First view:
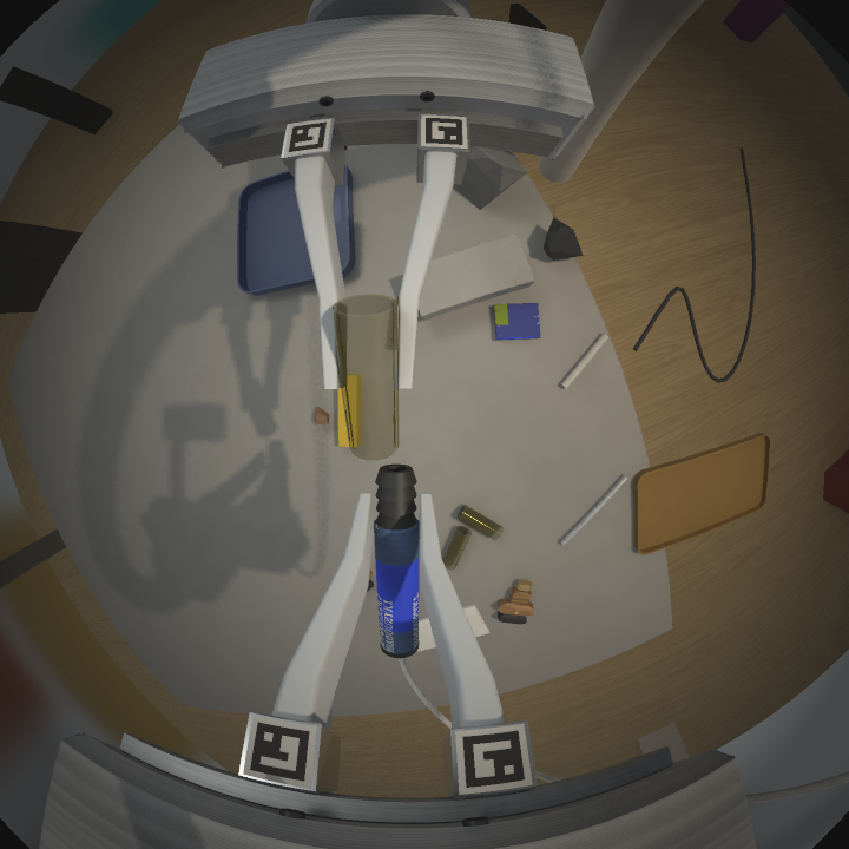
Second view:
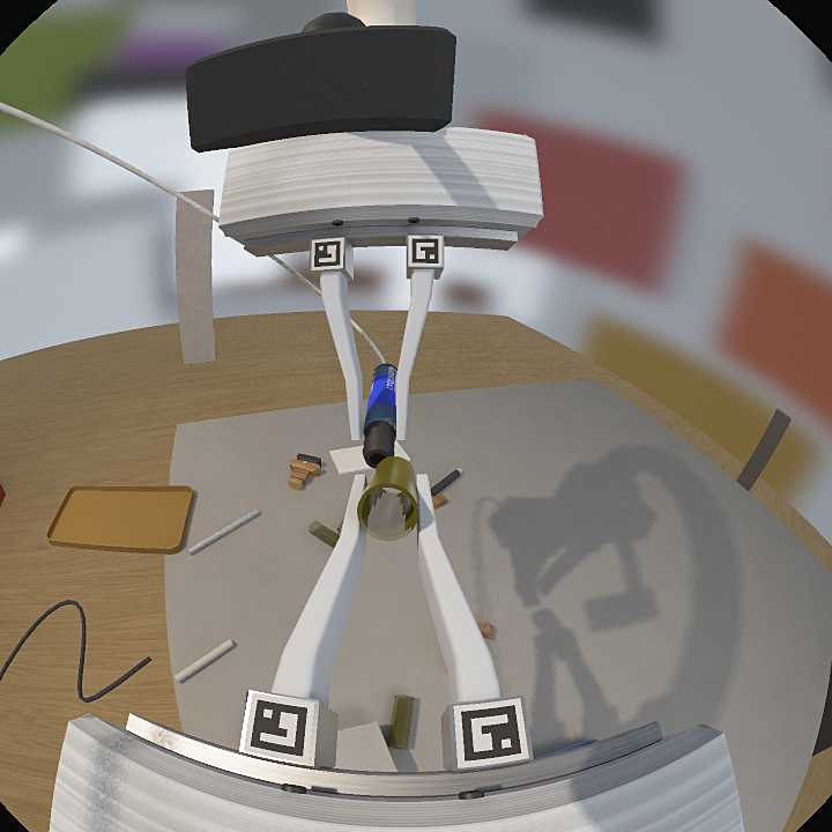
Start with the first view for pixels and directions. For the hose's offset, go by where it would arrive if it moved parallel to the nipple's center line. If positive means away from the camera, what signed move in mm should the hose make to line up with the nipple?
-3 mm

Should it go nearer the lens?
Yes

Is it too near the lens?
No

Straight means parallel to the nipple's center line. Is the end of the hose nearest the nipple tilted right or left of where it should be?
right

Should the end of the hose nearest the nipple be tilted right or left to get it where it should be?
left

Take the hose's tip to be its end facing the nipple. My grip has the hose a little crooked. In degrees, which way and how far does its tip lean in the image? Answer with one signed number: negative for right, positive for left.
-2°

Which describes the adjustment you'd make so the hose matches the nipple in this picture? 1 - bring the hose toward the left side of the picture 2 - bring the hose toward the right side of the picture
2

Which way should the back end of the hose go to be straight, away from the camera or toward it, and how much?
Away from the camera, 31 degrees.

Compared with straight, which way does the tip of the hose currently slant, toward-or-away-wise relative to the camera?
Away from the camera

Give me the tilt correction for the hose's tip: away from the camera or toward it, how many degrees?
Toward the camera, 31°
